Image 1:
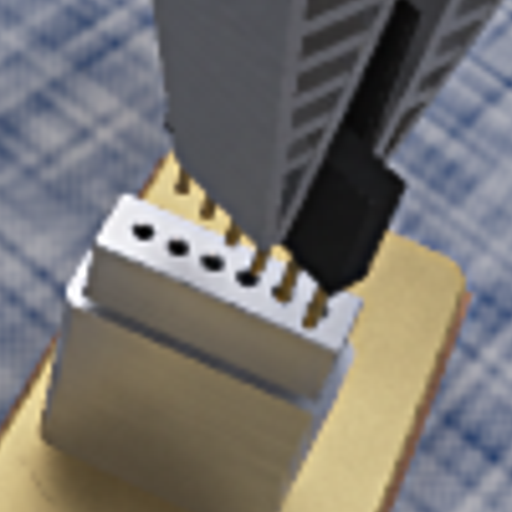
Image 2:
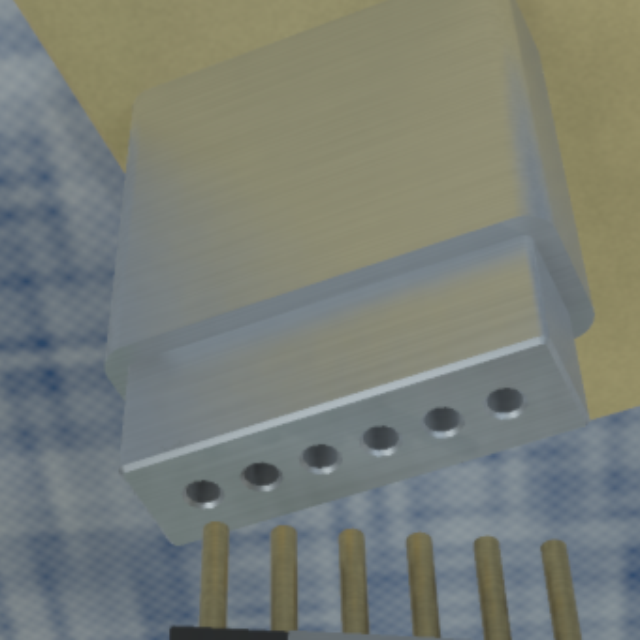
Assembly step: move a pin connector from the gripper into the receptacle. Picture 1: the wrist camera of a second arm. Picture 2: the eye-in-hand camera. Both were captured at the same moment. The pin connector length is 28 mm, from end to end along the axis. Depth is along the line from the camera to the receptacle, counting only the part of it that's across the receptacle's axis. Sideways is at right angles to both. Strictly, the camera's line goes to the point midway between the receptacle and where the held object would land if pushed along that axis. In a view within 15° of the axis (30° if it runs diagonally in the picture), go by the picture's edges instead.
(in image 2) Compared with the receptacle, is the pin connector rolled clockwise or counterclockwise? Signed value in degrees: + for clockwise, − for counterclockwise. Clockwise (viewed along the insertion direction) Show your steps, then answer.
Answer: Across its leading end, its midline runs from (207, 529) to (562, 548)
Matched to the receptacle, that would run from (223, 585) to (555, 490)
So it's rolled about 28° clockwise
Answer: 28
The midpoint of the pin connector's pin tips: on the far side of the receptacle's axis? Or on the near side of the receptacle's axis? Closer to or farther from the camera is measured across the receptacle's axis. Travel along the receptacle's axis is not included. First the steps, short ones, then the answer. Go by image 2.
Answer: Image 2: leading end at (385, 539), receptacle at (350, 450)
Image 1: leading end at (244, 255), receptacle at (230, 270)
Let g be the gap along the axis, d the offset away from image 2's camera, and s the offset to the right in image 2
s ≈ 2.3 mm
In image 2 it looks 6.6 mm out along the axis: 0.74 g + 0.67 d - 0.01 s = 6.6
In image 1 it looks 2.3 mm out along the axis: 0.64 g - 0.68 d - 0.35 s = 2.3
Solving: g = 7.1 mm, d = 2.1 mm
Answer: far side
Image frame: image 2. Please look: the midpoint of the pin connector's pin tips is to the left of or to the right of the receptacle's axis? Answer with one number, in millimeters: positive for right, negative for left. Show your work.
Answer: Leading end at (385, 539), receptacle at (350, 450)
Gap along the axis ≈ 7.1 mm
Pushed straight in, it lands at (380, 467)
Its miss has a component of 29.0 px right
Scale that way ≈ 12.85 px/mm
Offset = 29.0 / 12.85 = 2.3 mm
Answer: 2.3
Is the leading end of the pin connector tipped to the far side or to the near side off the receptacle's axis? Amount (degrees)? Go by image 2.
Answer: 0 degrees
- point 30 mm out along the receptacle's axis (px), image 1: (282, 114)
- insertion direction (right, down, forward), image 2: [0.01, -0.59, 0.80]
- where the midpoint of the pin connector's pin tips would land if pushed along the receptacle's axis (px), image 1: (232, 288)
